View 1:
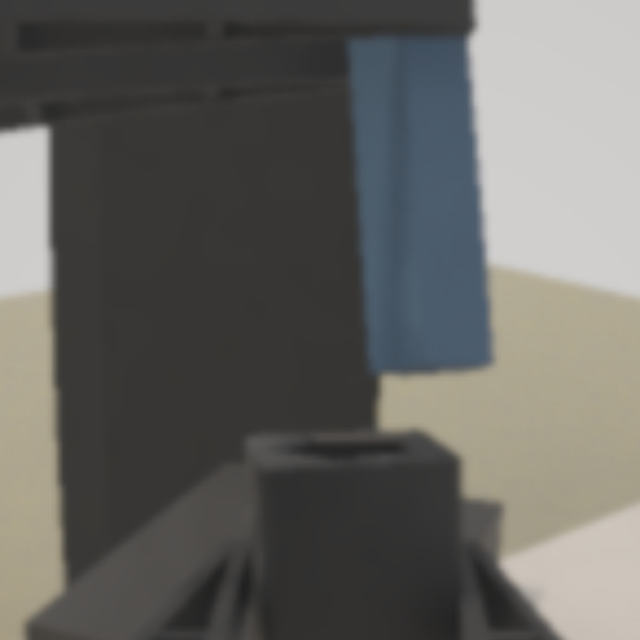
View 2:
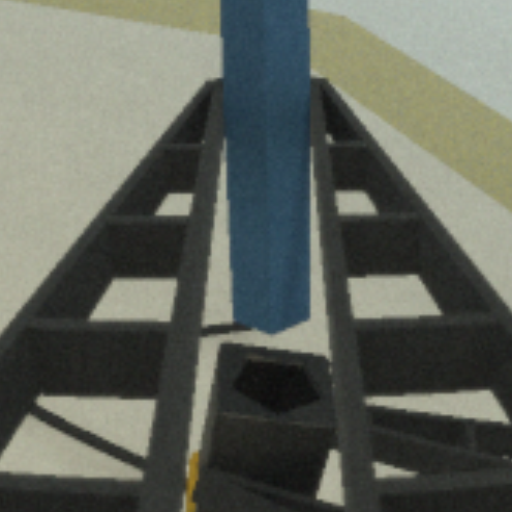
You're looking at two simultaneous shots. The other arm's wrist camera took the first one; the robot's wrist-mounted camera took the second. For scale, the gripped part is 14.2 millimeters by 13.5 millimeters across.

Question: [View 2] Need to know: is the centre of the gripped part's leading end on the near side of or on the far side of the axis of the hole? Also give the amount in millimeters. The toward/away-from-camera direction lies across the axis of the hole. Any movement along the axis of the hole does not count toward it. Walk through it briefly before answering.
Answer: View 2: leading end at [271, 312], hole at [276, 382]
View 1: leading end at [434, 369], hole at [347, 445]
Let g be the gap along the axis, d the offset away from view 2's camera, and s the offset to the right in view 2
s ≈ -3.7 mm
In view 2 it looks 12.4 mm out along the axis: 0.81 g + 0.59 d + 0.01 s = 12.4
In view 1 it looks 10.1 mm across the axis (right is positive): 1.0 d = 10.1
Solving: g = 8.0 mm, d = 10.1 mm
So: 10.1 mm to the far side
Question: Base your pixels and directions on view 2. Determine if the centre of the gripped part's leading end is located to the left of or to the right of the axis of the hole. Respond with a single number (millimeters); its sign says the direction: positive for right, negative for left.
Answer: -3.7
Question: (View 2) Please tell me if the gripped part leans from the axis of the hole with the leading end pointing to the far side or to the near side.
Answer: far side
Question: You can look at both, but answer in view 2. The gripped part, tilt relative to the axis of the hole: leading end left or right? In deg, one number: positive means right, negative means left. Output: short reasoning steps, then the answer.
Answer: Leading end at [271, 312]
50 mm back along its center line: [265, 55]
If it were straight, that would be at [326, 58]
The difference has a component of 59.2 px left
At about 6.05 px/mm, that's 59.2 / 6.05 = 9.8 mm
Its back end leans asin(9.8 / 50) = 11° that way, so its leading end points right
So: +11
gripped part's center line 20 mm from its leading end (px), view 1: [422, 198]
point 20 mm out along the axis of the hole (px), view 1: [344, 267]
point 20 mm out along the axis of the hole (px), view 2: [297, 290]
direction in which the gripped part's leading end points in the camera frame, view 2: [0.01, 0.96, 0.28]
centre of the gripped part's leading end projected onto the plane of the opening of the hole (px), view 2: [264, 347]
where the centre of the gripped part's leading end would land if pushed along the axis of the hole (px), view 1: [435, 439]
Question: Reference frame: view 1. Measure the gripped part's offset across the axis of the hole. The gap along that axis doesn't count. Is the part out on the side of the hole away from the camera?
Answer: Yes
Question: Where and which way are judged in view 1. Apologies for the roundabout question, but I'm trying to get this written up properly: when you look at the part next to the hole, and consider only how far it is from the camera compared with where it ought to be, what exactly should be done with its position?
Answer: Move it closer to the camera
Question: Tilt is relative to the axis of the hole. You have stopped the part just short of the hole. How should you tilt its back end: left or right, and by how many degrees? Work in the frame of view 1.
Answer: Right, 3°
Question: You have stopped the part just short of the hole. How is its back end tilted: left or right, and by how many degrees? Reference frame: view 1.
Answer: Left, 3°
